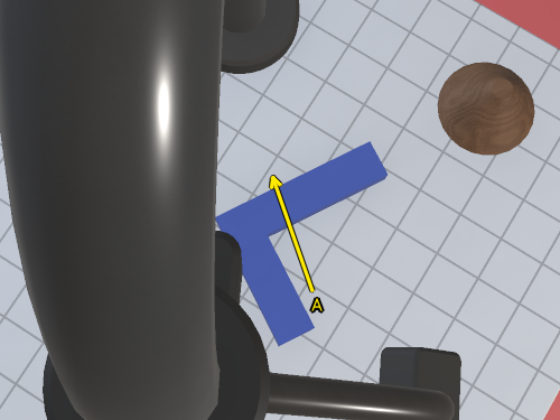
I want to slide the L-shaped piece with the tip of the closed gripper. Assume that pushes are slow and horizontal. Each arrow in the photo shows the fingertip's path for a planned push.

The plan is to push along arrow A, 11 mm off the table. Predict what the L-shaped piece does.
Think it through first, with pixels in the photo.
The push goes from (312, 290) to (272, 177).
In the photo, it goes mostly up.
The center of mass is at (290, 231).
The push's line passes through the center of mass.
Pushing up, through the center of mass, slides it with almost no turn.
Answer: It slides along with almost no turn.
